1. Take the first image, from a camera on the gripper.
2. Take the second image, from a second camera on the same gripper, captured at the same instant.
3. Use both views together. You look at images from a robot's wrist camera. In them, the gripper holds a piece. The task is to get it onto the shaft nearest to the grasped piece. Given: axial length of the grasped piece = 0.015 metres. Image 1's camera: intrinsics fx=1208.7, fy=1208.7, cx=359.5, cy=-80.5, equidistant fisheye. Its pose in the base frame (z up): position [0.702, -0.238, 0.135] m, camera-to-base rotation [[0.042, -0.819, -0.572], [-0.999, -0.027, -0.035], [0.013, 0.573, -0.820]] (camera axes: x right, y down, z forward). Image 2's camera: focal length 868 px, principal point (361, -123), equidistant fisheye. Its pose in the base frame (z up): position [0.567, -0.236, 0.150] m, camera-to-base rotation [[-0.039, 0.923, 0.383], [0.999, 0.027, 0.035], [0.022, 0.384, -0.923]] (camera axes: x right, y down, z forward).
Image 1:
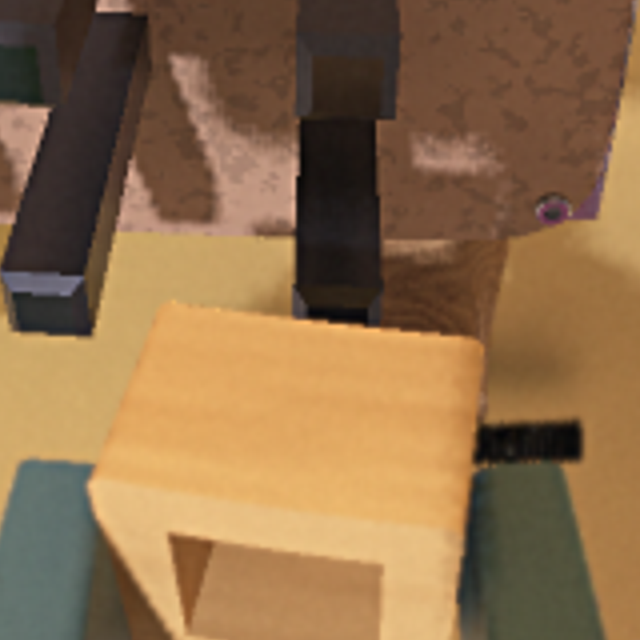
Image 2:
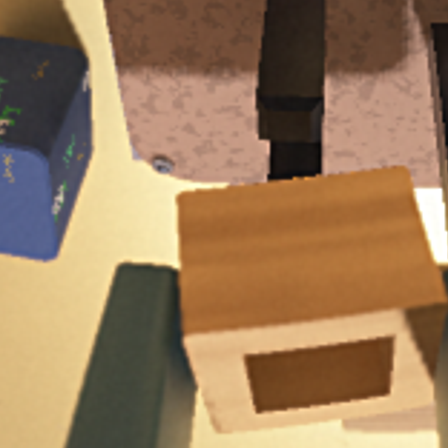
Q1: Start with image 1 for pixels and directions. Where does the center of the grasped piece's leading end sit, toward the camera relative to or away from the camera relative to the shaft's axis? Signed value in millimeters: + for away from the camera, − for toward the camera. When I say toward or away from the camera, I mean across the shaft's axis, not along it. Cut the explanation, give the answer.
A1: -3.4

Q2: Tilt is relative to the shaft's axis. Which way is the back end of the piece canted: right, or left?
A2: It's canted left.

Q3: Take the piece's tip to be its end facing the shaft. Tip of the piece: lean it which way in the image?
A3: Left
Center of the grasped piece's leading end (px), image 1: (320, 423)
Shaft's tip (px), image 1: (337, 327)
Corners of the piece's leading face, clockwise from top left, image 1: (158, 297), (485, 335), (463, 525), (185, 489)
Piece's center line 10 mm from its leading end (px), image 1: (293, 540)
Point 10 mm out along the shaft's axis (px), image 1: (337, 426)
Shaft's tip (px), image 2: (289, 126)
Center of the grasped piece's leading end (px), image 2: (297, 243)
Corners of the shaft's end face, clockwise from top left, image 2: (265, 110), (312, 111), (312, 142), (267, 140)
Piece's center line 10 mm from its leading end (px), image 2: (312, 330)
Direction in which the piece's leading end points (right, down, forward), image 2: [-0.18, -0.51, 0.84]
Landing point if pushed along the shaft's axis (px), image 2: (301, 148)
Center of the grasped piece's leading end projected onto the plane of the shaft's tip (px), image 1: (321, 297)
